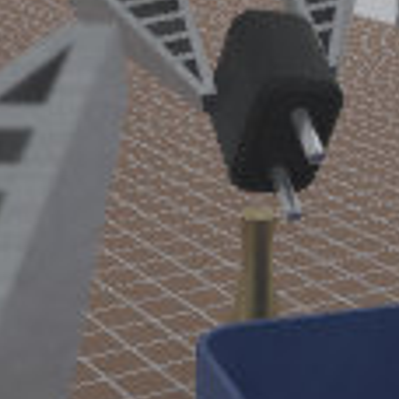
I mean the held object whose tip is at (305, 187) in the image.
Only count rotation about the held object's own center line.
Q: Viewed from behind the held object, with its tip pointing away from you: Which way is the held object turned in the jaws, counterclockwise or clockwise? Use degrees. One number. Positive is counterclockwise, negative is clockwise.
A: 22.5
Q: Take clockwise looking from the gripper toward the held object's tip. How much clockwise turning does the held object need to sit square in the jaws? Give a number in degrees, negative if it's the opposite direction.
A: 22.5
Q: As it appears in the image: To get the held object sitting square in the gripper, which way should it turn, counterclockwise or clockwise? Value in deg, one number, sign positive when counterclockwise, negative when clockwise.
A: 22.5
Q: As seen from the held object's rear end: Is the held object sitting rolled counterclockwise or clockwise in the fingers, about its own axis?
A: Counterclockwise
